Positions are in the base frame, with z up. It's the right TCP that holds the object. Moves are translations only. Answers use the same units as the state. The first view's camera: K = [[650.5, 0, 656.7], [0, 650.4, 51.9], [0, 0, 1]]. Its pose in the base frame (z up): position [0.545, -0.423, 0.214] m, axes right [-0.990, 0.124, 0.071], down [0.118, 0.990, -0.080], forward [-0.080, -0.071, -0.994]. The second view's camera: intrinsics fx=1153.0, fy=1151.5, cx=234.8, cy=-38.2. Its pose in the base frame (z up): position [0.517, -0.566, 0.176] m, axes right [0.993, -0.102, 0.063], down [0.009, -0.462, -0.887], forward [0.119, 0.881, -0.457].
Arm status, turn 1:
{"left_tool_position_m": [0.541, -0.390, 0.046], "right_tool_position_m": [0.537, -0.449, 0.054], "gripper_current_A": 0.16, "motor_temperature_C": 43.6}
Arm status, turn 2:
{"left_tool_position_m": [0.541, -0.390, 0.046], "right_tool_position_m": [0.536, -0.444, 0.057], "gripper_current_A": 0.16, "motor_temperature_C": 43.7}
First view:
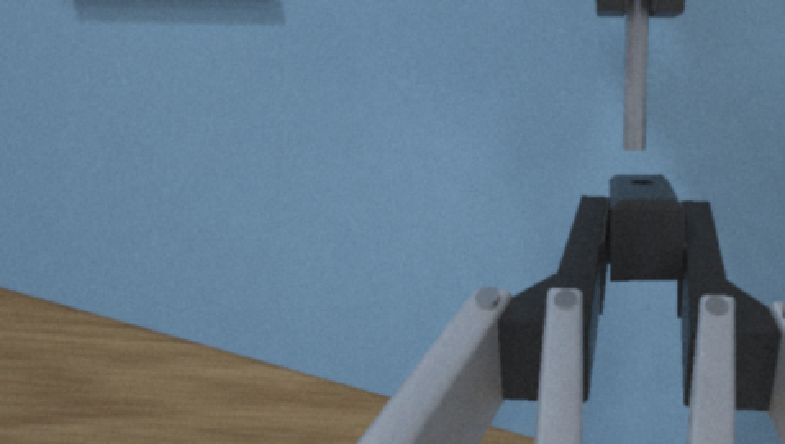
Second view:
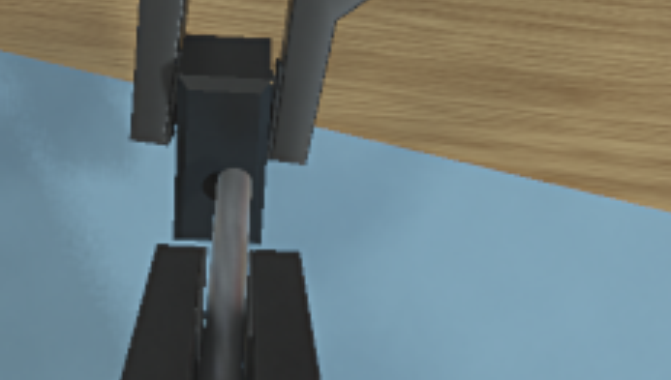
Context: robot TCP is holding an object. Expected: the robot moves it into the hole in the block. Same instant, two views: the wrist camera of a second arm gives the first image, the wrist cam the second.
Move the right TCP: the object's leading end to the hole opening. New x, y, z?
[0.535, -0.435, 0.049]
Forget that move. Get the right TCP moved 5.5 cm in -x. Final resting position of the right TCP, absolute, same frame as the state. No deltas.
[0.481, -0.444, 0.057]
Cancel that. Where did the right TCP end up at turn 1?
[0.537, -0.449, 0.054]
